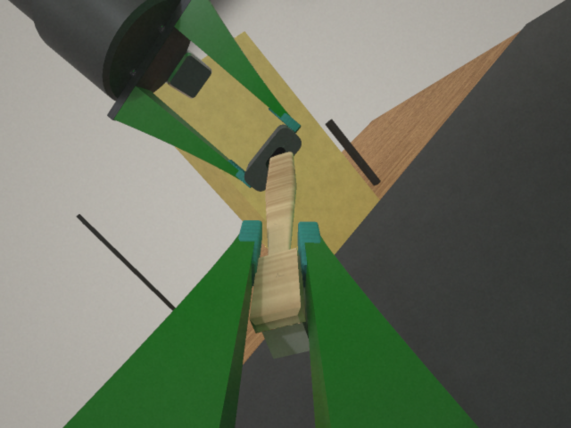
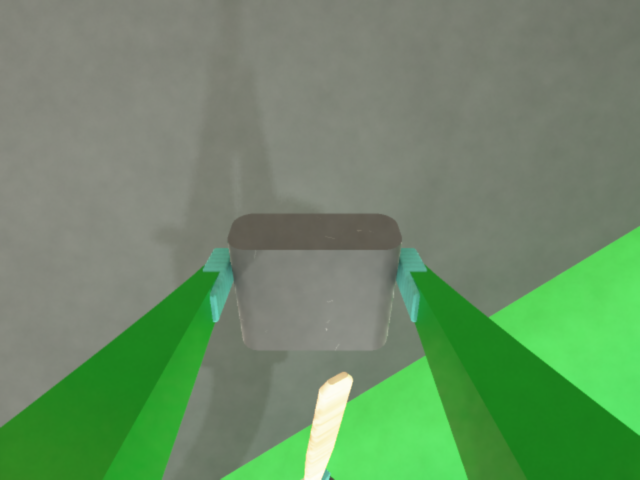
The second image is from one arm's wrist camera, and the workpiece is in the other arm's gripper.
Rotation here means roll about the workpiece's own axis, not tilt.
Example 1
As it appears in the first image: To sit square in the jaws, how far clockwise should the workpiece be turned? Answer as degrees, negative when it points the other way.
19
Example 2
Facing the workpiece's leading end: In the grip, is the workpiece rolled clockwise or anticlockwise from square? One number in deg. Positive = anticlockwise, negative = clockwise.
-19
